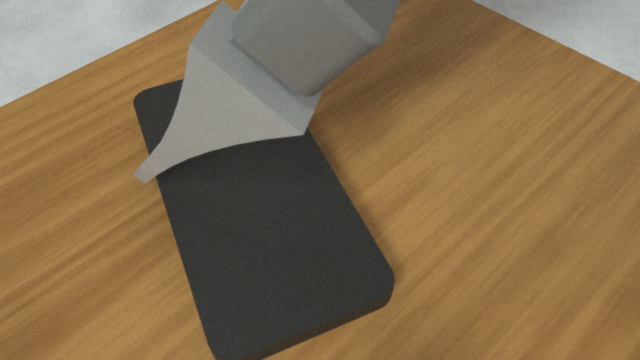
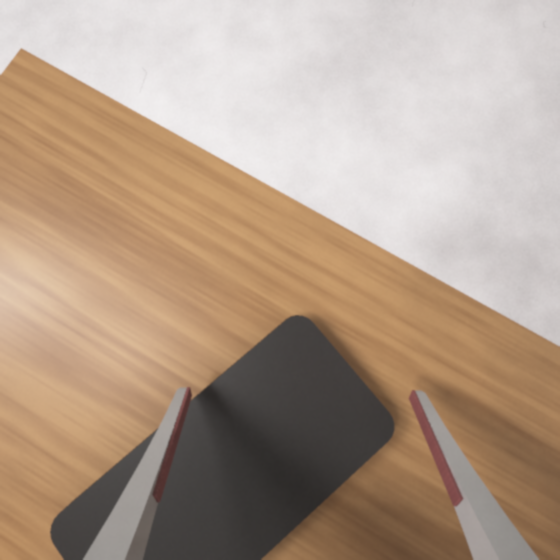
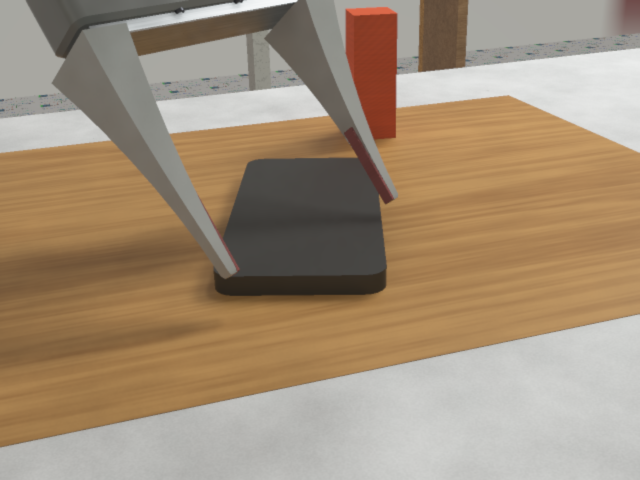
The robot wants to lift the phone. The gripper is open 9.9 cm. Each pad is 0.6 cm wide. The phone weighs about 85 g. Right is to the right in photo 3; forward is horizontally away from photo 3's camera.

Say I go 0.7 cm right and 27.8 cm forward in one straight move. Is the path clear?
No.
